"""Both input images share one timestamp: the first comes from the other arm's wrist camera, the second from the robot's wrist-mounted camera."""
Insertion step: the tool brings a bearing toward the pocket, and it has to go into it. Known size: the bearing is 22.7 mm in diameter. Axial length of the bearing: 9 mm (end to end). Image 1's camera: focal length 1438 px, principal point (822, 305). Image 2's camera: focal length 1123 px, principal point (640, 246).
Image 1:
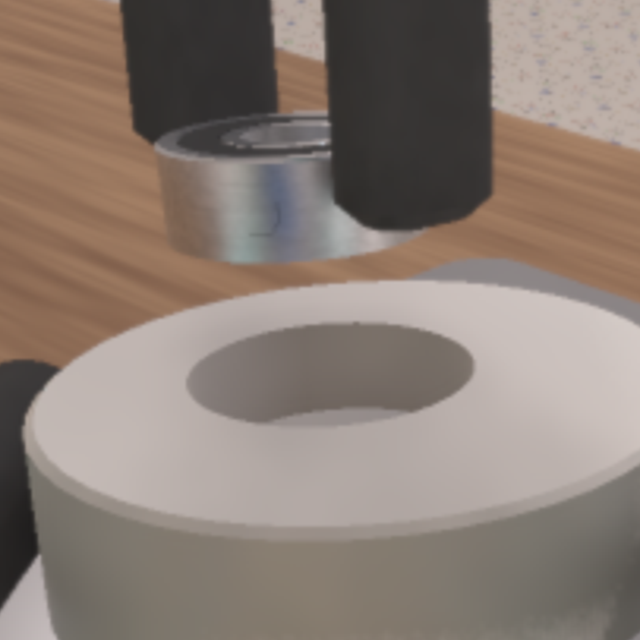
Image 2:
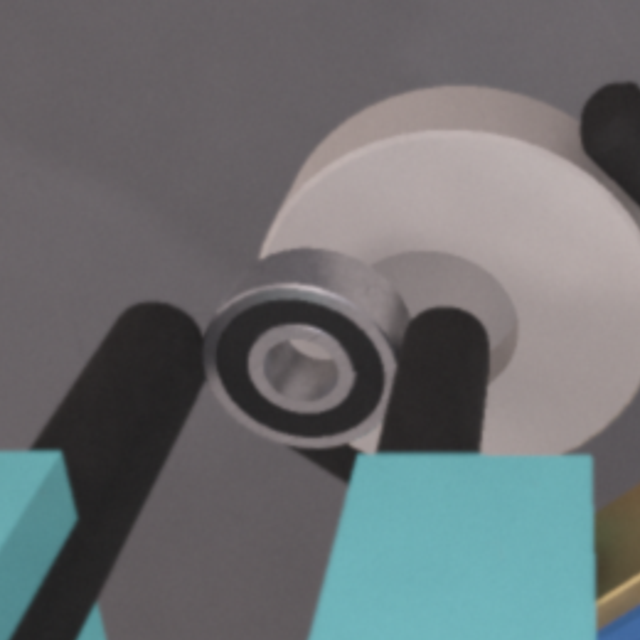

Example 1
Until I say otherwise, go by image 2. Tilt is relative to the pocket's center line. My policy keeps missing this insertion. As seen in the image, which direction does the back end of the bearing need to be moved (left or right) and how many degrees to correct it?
Right, 3.2 degrees
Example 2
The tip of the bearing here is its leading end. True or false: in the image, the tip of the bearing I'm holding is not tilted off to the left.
True
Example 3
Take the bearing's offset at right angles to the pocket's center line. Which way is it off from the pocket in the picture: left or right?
Left
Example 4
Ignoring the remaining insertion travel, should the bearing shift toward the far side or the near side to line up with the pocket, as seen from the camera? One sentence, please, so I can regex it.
It should shift toward the far side.
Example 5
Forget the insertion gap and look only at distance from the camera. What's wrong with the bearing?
Too close to the camera.
